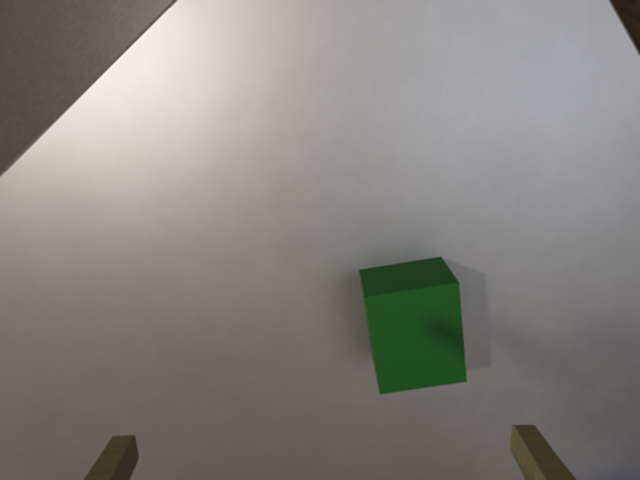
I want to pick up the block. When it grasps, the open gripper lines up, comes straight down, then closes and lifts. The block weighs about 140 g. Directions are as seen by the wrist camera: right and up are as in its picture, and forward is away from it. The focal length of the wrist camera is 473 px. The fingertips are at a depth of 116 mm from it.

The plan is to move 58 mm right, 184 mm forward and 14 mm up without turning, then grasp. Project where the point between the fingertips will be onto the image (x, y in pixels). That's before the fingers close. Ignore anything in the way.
(412, 295)

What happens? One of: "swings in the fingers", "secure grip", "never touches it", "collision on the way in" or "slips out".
secure grip

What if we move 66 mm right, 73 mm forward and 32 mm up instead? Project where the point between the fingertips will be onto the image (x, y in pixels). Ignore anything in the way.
(487, 282)

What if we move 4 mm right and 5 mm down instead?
(340, 459)

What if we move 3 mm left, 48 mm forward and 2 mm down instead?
(313, 387)
